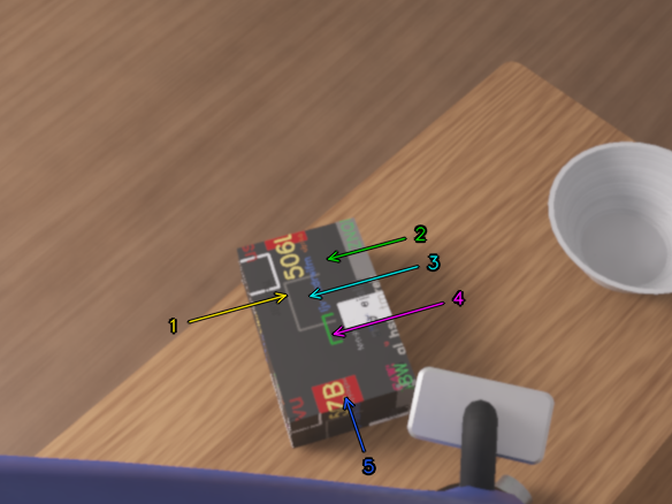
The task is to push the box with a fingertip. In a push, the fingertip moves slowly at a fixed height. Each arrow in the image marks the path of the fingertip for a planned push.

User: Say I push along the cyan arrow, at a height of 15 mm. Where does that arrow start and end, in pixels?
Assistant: From (417, 266) to (310, 296)

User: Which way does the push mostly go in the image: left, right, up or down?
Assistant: left

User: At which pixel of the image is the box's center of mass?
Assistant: (324, 329)

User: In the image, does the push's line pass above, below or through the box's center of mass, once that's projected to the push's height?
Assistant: Above it

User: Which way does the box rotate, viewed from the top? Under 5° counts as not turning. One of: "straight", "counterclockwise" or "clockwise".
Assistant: counterclockwise
